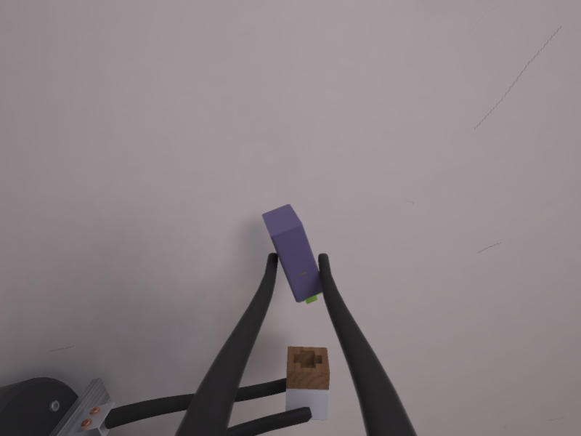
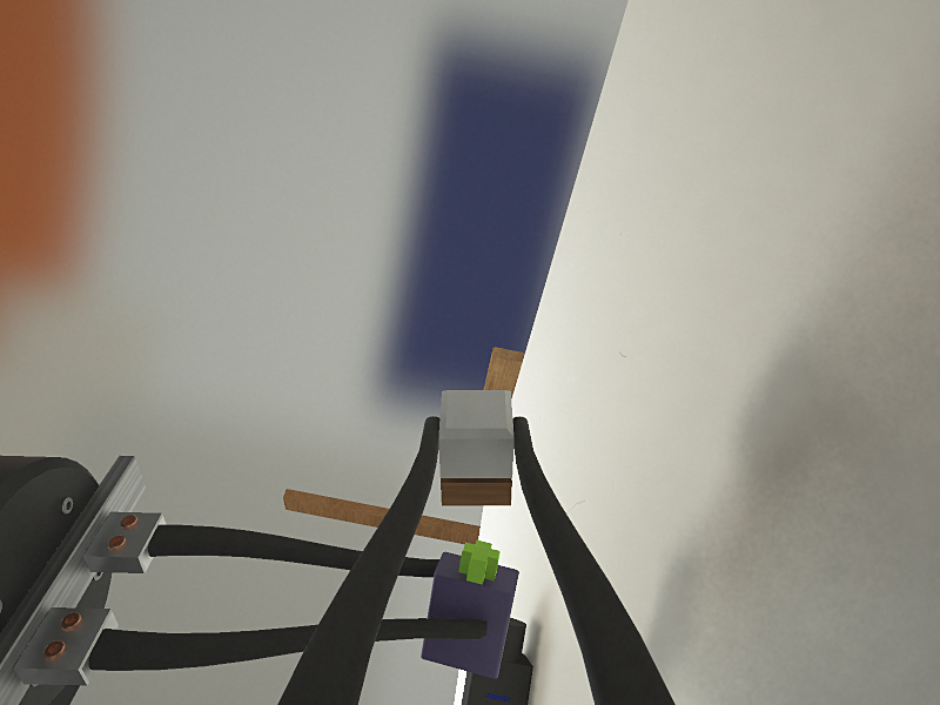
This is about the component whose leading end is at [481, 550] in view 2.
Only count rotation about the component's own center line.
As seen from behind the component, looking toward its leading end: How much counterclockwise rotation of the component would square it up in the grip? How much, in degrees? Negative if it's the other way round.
-14
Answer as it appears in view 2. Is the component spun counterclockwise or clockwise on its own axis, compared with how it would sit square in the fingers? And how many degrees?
Clockwise, 14 degrees
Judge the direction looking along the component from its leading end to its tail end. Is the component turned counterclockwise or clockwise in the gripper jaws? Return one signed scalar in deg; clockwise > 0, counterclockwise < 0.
14
